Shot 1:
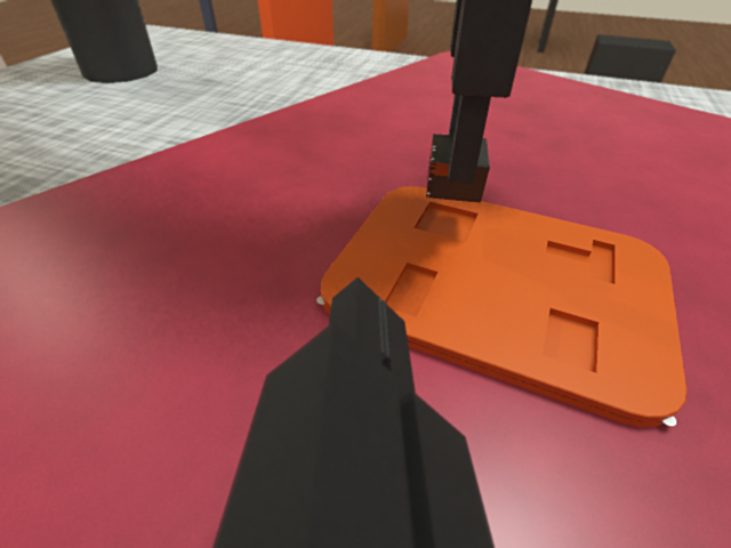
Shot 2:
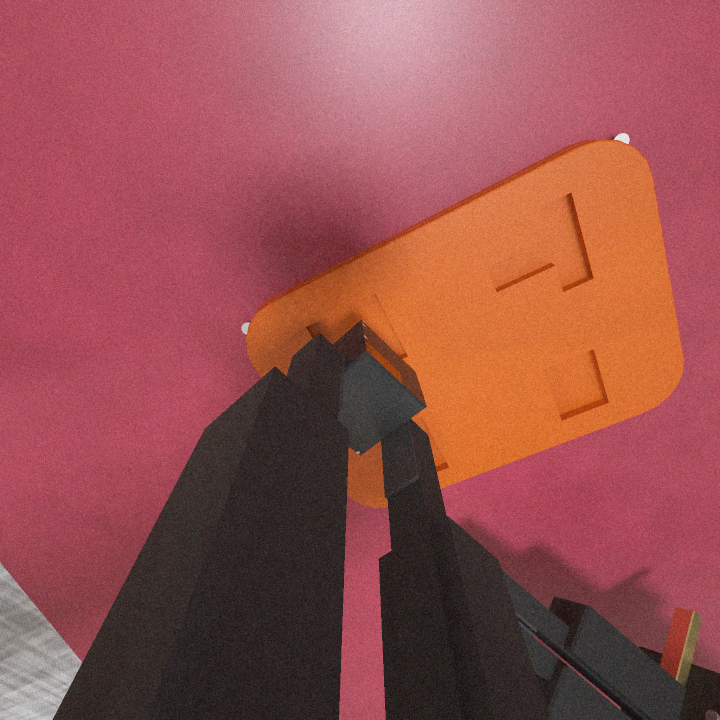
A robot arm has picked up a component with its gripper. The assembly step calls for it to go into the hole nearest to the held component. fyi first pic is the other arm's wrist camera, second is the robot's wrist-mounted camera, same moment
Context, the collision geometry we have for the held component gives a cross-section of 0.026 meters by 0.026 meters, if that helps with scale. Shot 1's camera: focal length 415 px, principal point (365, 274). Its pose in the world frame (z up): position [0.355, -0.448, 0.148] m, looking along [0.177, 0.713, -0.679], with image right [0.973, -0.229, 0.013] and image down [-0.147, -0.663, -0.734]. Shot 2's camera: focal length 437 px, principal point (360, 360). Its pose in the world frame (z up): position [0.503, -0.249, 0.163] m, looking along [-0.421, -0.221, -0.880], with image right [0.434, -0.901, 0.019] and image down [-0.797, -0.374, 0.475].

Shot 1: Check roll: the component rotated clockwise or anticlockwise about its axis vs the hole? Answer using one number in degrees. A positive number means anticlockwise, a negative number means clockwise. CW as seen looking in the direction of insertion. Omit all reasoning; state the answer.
16

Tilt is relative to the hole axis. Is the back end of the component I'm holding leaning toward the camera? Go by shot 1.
Yes.

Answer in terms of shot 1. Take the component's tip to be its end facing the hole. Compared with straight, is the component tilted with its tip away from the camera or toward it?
It's tilted with its tip away from the camera.

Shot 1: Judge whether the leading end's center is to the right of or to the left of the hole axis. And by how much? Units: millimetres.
0 mm
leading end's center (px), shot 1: (452, 185)
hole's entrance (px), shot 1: (446, 220)
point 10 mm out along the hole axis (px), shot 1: (449, 204)
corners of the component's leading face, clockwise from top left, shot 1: (429, 170), (476, 174), (478, 202), (427, 197)
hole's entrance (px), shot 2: (358, 342)
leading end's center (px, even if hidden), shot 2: (358, 370)
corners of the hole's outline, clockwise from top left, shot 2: (305, 327), (375, 293), (408, 356), (342, 385)
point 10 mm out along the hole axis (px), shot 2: (358, 354)
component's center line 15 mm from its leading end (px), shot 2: (362, 397)
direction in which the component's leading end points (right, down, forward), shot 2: [-0.06, -0.50, 0.86]
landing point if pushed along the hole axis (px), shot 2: (357, 342)
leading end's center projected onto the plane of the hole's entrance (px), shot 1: (446, 220)

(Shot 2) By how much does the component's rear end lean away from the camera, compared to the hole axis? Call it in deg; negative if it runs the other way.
2
